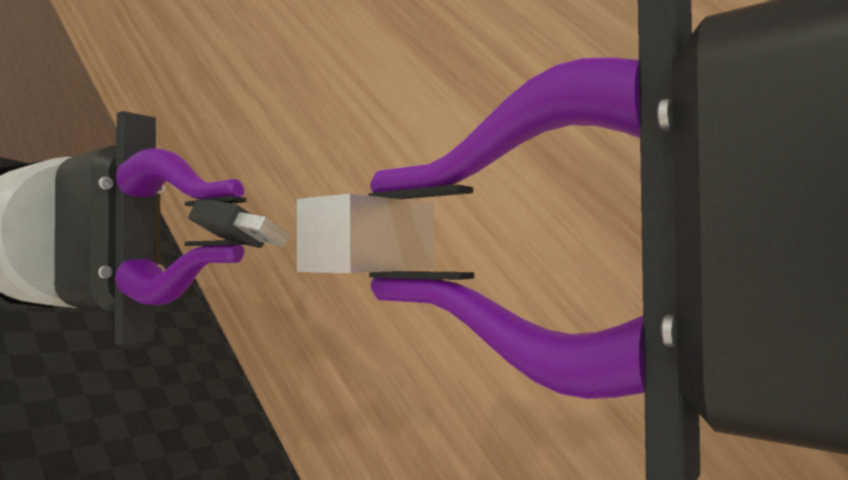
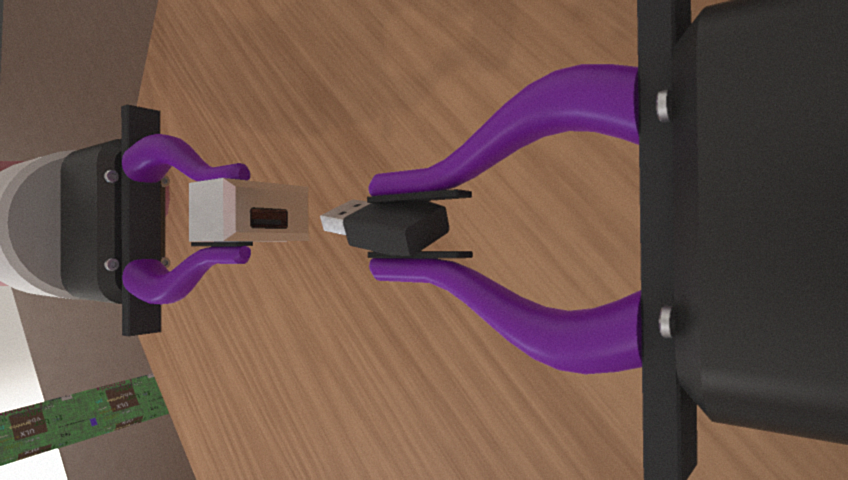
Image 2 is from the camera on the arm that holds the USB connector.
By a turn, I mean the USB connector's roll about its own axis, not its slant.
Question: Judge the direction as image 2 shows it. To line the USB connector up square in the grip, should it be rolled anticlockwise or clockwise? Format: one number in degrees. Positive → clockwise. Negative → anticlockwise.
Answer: 25

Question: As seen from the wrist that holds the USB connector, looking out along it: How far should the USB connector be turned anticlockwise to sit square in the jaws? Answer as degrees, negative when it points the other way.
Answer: -25

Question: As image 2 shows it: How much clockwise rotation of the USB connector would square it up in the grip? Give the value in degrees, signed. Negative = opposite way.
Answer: 25
